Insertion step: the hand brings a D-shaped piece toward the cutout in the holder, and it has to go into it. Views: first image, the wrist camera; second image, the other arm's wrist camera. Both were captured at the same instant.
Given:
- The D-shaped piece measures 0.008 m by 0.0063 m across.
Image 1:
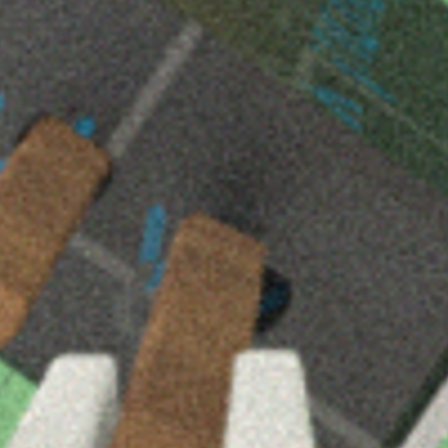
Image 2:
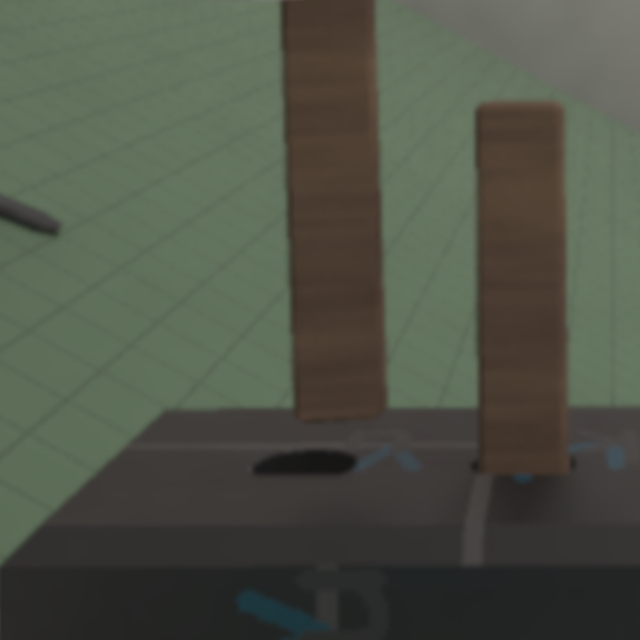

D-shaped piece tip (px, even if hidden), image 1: (219, 250)
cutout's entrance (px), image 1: (240, 286)
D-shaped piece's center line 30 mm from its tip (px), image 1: (187, 387)
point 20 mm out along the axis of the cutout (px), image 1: (210, 387)
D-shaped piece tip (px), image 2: (341, 414)
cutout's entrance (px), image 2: (305, 464)
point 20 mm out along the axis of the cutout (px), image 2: (304, 233)
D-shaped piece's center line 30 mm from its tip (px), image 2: (329, 62)
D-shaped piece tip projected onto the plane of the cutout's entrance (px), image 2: (341, 478)
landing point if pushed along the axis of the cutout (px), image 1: (227, 227)

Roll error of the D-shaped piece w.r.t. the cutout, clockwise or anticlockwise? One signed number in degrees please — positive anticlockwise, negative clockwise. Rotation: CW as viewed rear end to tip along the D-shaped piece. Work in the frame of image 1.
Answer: 8

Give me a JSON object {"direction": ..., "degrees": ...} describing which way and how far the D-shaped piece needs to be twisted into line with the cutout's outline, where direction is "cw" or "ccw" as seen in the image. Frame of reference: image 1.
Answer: {"direction": "cw", "degrees": 8}

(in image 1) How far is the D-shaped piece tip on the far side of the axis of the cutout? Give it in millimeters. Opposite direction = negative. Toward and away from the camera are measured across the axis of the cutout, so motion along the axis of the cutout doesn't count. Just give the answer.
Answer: -4.5

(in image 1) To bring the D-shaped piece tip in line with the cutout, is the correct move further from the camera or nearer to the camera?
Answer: further

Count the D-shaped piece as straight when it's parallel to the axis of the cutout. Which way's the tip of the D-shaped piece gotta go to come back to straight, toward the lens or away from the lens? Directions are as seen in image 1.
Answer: Toward

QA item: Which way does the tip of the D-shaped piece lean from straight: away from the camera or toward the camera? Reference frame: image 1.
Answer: The tip leans 4° away from the camera.

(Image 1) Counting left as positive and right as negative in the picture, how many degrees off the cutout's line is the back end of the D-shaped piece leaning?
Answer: -2°

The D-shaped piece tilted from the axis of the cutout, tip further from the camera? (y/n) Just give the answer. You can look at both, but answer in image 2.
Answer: yes

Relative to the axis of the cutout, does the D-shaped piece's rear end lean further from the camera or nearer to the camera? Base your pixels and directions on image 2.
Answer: nearer
